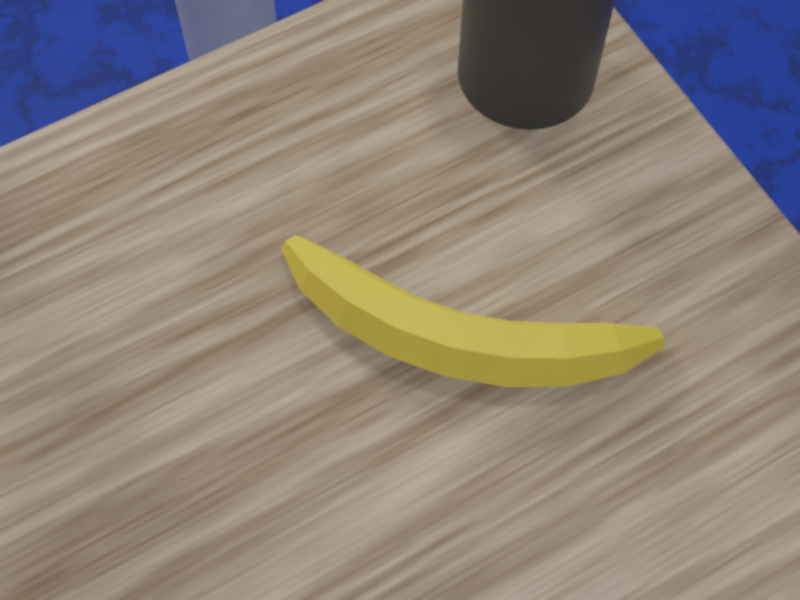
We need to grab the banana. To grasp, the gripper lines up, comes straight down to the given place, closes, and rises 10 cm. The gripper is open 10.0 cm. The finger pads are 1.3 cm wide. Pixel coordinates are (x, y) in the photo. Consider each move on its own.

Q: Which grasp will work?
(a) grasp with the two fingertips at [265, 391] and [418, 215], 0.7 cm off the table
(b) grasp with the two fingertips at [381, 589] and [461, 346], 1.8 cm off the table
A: (a)

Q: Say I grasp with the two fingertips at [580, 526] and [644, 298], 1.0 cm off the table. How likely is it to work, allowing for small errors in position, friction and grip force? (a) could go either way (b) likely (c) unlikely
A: a

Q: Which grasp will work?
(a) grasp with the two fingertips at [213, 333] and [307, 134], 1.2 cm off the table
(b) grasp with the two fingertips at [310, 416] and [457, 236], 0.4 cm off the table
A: (b)
